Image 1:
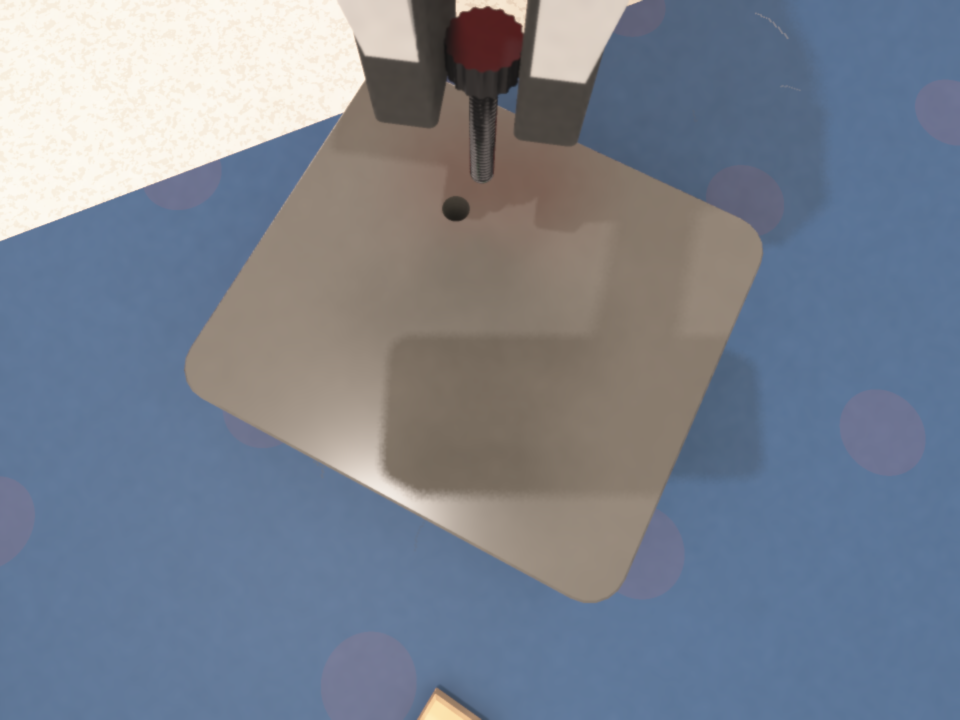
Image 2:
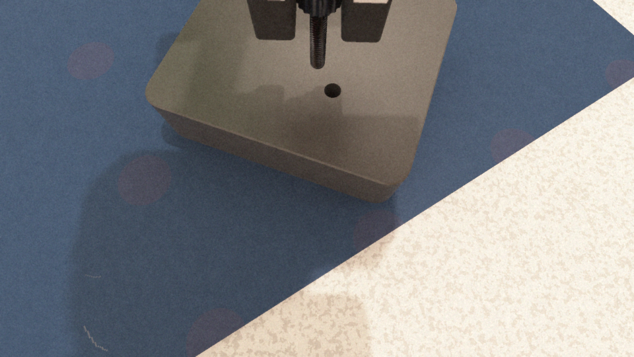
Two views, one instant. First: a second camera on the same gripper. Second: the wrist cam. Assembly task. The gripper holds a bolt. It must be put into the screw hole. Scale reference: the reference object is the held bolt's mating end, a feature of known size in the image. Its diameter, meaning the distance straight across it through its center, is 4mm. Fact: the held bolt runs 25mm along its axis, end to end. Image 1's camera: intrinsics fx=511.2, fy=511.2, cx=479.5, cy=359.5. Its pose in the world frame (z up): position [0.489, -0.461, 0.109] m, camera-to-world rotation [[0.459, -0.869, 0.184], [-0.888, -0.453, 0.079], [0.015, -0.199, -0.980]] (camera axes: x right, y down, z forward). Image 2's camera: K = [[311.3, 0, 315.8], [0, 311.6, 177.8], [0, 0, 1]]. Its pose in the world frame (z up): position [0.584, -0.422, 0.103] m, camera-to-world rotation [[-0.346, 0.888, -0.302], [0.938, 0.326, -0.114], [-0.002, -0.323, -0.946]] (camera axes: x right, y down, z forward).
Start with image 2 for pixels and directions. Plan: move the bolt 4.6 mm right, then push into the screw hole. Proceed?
Not yet. Swing the bolt's rear end 4 degrees away from the camera, pivoting on its tip. Then make that move, and slide it straight in.
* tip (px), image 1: (481, 173)
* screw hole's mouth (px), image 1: (456, 208)
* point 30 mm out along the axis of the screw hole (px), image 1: (448, 95)
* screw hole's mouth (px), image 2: (332, 90)
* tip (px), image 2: (317, 63)
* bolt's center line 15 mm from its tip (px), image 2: (318, 21)
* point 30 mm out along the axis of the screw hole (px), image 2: (339, 8)
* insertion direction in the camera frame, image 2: [0.00, 0.32, 0.95]
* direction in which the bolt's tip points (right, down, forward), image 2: [-0.01, 0.26, 0.96]
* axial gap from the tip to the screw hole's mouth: 12.6 mm
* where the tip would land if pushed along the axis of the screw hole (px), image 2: (317, 90)
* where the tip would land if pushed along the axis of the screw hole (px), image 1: (480, 211)
